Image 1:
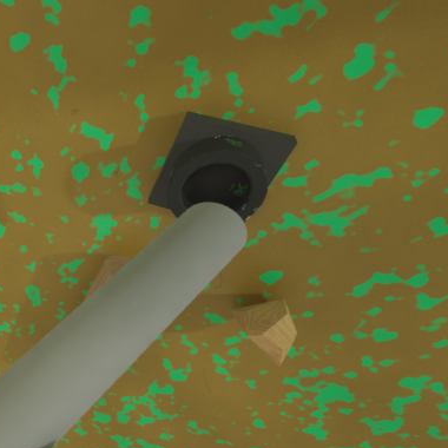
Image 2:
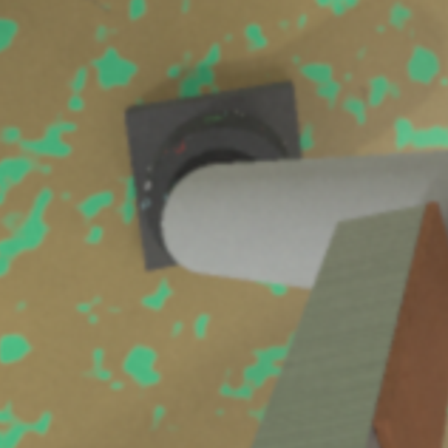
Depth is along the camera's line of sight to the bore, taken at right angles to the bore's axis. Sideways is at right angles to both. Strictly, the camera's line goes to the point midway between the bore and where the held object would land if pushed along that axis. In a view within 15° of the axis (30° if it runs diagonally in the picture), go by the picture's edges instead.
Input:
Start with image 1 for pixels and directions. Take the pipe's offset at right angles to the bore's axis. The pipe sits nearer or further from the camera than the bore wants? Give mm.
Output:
Further, 3.2 mm.
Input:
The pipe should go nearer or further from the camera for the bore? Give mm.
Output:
Nearer, 3.2 mm.
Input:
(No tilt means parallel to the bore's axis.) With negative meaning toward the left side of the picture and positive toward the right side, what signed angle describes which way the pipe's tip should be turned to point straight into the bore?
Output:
-26°
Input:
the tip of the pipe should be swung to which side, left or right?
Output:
left
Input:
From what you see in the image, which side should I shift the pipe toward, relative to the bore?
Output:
The right
